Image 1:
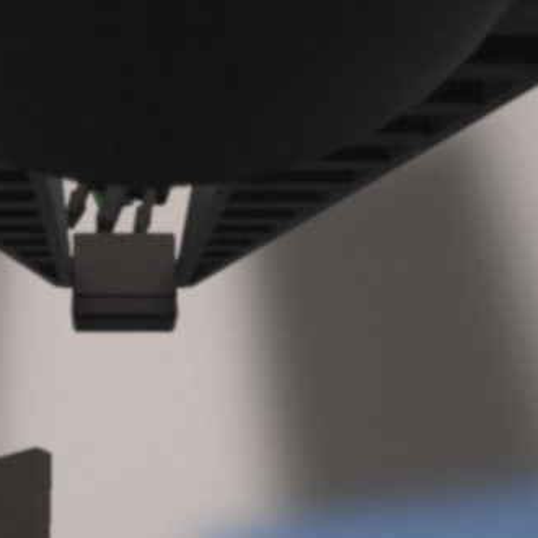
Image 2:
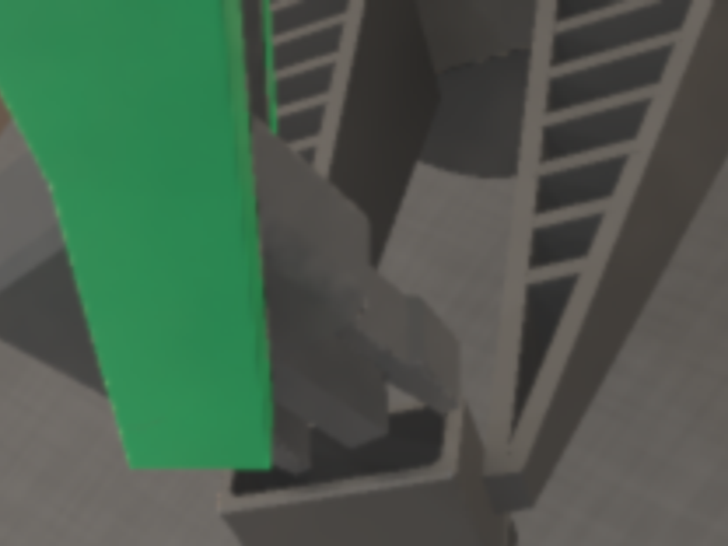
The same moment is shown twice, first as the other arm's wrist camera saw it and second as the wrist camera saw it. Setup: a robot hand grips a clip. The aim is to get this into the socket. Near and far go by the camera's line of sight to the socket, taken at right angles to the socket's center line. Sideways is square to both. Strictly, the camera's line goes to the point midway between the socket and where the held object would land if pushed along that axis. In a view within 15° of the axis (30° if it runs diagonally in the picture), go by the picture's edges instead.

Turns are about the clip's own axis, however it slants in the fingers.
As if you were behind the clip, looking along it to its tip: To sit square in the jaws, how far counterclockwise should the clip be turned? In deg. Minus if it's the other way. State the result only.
10.1
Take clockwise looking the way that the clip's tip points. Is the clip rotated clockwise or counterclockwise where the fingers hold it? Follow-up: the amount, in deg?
Clockwise, 10.1°
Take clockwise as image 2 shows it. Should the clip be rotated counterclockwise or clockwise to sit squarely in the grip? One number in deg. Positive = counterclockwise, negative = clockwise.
10.1
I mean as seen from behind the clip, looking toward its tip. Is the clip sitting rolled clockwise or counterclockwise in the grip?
Clockwise
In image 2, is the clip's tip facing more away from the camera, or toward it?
Away
